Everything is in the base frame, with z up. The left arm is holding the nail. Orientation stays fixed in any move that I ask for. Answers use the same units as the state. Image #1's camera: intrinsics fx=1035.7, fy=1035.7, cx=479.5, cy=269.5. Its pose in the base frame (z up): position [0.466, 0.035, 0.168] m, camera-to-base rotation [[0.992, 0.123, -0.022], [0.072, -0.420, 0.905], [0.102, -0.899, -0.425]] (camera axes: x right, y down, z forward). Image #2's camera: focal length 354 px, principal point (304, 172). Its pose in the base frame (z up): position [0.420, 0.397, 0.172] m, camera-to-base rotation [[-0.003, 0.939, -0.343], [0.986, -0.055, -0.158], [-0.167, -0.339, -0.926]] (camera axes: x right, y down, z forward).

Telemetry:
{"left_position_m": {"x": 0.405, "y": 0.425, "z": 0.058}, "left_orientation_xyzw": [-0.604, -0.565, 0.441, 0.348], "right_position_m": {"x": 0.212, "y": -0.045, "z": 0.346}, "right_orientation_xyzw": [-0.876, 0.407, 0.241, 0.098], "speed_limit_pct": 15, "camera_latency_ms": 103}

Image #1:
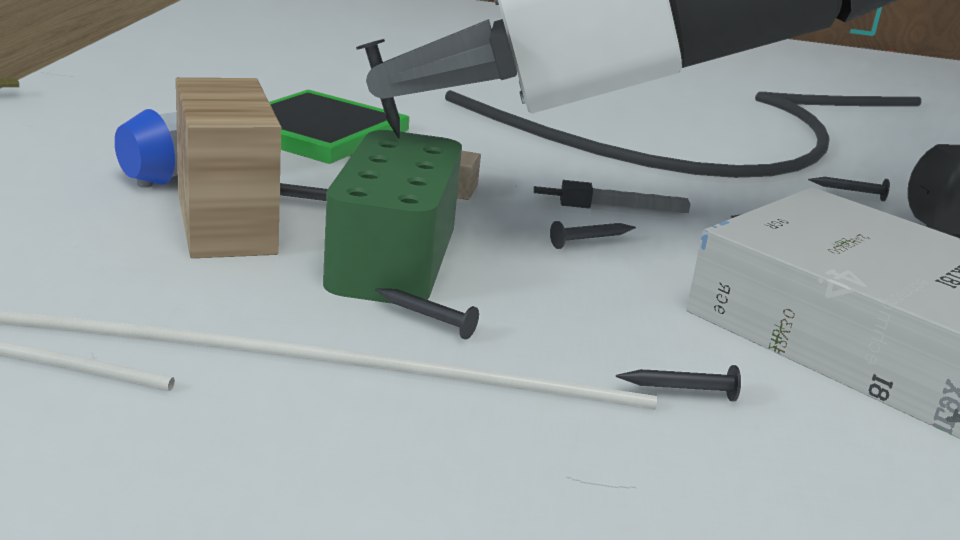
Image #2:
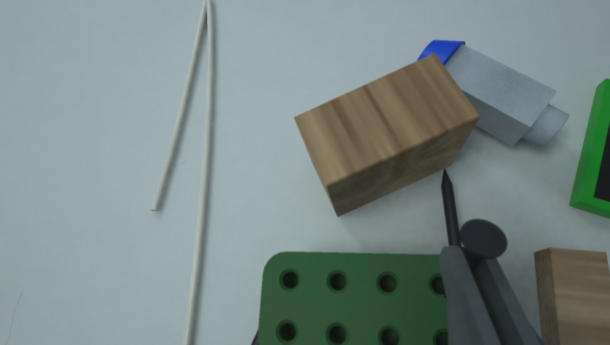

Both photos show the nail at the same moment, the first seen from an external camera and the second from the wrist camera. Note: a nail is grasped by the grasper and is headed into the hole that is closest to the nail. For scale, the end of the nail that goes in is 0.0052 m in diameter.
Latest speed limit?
15%
